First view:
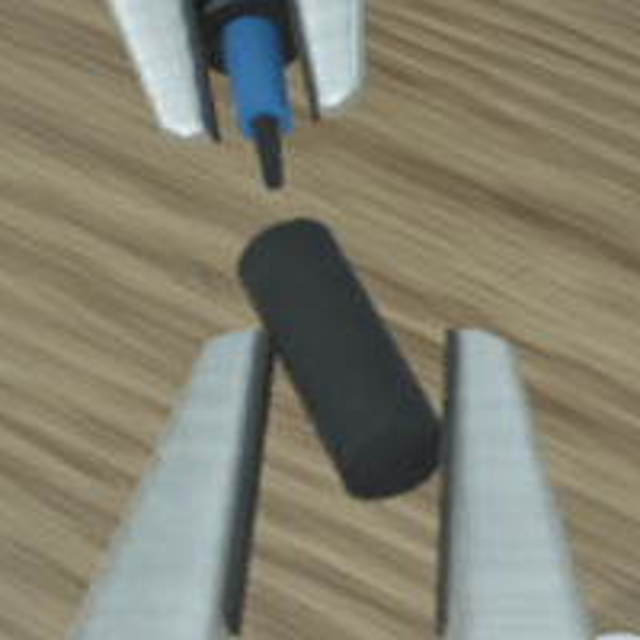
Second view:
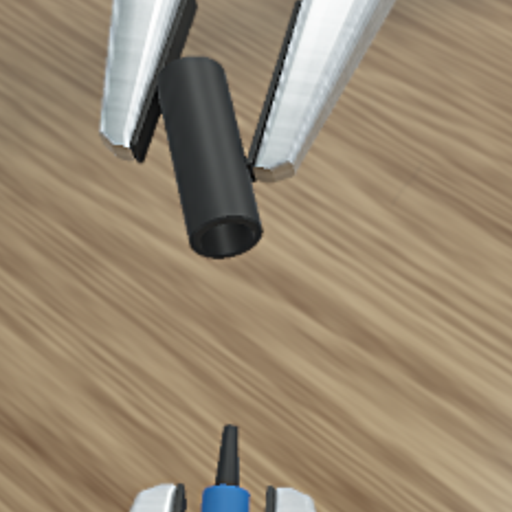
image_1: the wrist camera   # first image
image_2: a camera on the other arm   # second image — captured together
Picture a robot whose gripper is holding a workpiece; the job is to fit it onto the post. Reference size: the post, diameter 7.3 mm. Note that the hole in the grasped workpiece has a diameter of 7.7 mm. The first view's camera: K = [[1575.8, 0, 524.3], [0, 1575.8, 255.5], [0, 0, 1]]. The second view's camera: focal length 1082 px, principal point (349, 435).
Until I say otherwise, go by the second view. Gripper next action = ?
Swing the workpiece's tail end 14.3° right, pivoting on its leading end. Move the workpiece 2.4 mm right and 13.5 mm to the far side. Then push it straight on.
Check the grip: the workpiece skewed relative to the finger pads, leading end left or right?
Right
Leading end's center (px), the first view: (285, 256)
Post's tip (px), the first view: (274, 184)
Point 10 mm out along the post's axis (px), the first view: (285, 249)
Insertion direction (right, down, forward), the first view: [-0.22, -0.75, 0.62]
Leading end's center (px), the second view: (226, 239)
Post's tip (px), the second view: (230, 427)
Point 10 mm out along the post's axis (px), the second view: (235, 365)
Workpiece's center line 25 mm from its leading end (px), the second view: (195, 97)
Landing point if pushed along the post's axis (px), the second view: (216, 383)
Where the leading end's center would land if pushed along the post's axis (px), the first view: (259, 100)
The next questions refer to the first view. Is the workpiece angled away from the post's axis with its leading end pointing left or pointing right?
Left
